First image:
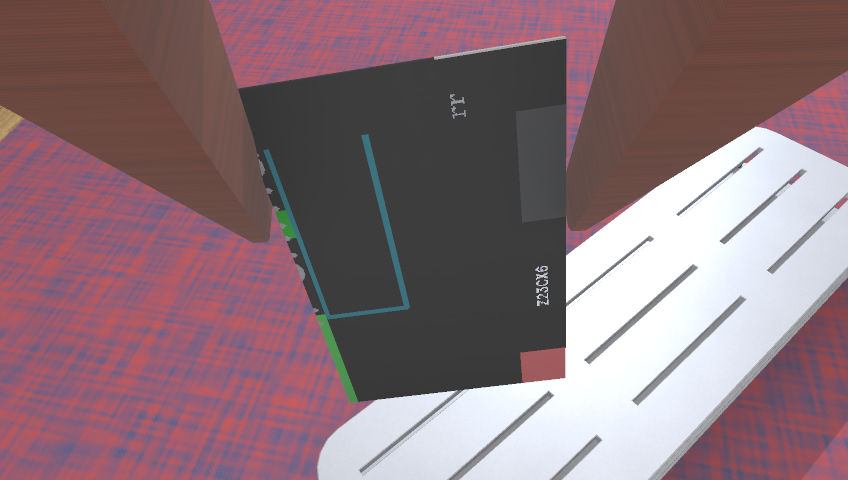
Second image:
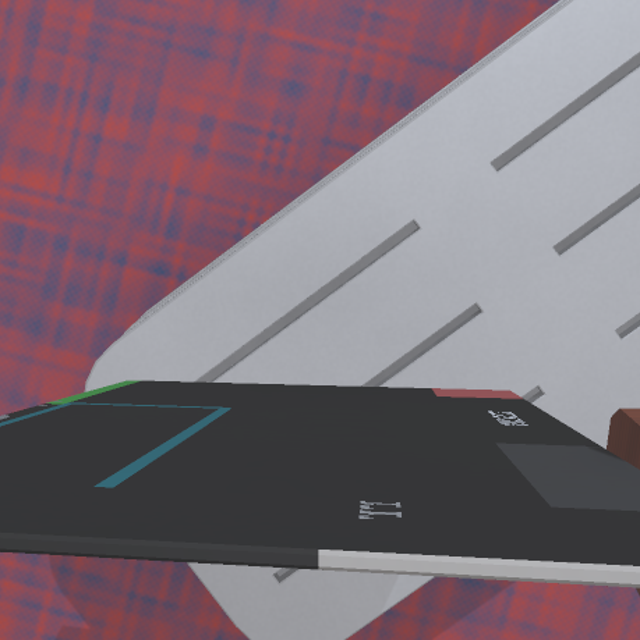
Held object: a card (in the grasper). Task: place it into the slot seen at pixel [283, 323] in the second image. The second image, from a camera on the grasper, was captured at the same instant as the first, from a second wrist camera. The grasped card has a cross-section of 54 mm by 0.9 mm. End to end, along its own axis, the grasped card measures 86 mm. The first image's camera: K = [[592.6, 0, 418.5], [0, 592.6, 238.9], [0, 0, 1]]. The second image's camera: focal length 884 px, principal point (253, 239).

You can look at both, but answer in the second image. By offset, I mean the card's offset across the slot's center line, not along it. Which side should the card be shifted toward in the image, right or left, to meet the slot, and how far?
Left, 4 mm
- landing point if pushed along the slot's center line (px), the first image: (456, 426)

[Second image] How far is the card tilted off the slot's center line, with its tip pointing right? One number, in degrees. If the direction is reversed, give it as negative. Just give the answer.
6
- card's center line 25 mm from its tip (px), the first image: (443, 322)
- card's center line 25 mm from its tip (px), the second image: (297, 407)
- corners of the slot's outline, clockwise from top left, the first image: (361, 468), (504, 352), (508, 356), (364, 473)
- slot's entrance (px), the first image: (439, 409)
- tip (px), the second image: (313, 388)

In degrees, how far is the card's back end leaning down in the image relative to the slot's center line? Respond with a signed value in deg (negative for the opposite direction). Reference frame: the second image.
-9
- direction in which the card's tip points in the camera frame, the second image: [0.14, 0.08, 0.99]
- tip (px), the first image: (456, 389)
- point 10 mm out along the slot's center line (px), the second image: (282, 334)

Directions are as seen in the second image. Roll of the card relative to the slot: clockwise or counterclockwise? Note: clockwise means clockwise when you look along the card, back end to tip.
clockwise

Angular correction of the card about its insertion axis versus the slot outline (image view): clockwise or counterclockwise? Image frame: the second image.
counterclockwise
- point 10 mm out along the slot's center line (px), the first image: (438, 392)
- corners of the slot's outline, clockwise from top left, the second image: (153, 413), (410, 222), (417, 231), (159, 421)

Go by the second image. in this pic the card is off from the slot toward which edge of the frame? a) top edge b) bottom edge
b
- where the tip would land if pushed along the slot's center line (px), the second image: (309, 356)
